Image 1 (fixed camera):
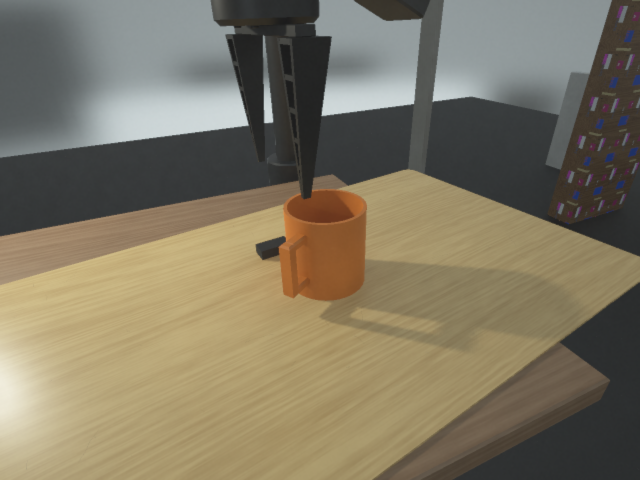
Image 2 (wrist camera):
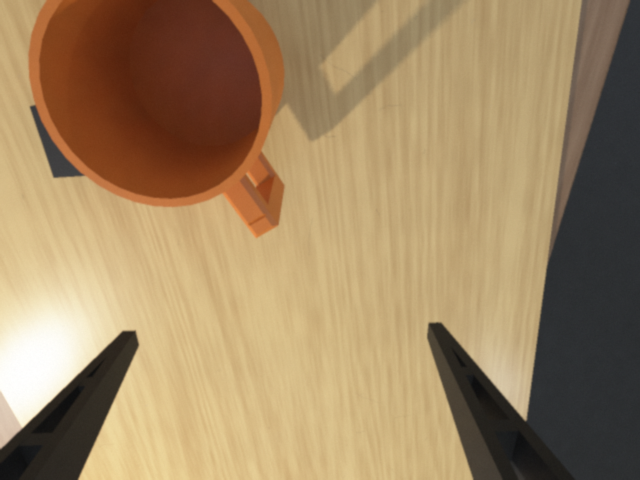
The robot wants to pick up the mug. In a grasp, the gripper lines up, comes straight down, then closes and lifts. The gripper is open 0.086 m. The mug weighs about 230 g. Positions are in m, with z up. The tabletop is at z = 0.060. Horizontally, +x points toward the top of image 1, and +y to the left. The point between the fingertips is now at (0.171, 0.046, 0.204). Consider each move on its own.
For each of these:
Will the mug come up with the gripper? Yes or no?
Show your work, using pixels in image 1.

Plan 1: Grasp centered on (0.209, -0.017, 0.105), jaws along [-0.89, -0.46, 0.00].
Open fingertips: (335, 238) and (381, 279)
Their height above the table: 0.045 m
Way in: clear.
The fingers overlap it by 0.043 m from their tips.
Width at the pads: 0.007 m
Once gripped, the pads press on it head-on.
Weight: about 230 g
Center of mass: (323, 251), 0.039 m horizontally from the middle of where it's gripped
The pads can hold that.
Answer: Yes

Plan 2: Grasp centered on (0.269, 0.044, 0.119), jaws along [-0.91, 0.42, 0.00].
Open fingertips: (277, 235) and (313, 202)
Their height above the table: 0.059 m
Way in: clear.
The fingers overlap it by 0.029 m from their tips.
They only catch its edge, so the first finger pushes it aside.
Answer: No
